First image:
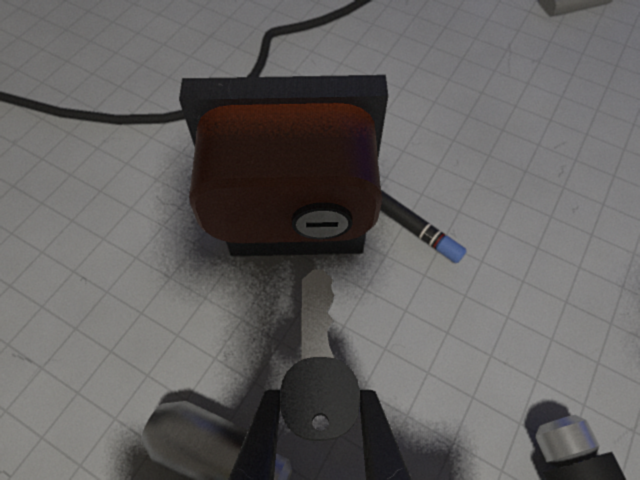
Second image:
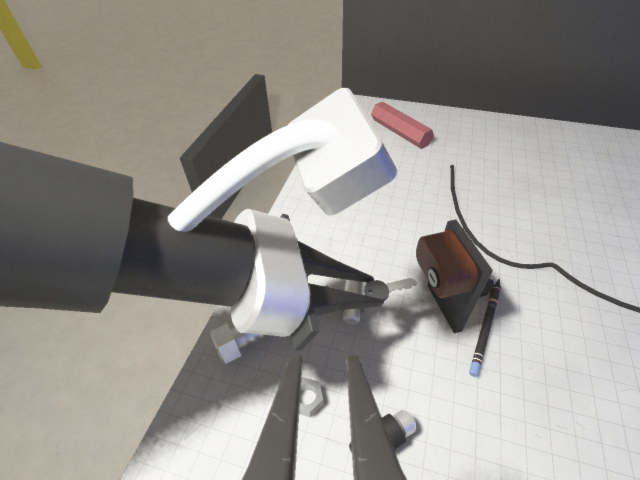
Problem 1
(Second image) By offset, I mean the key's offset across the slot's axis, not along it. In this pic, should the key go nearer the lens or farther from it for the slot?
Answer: Nearer
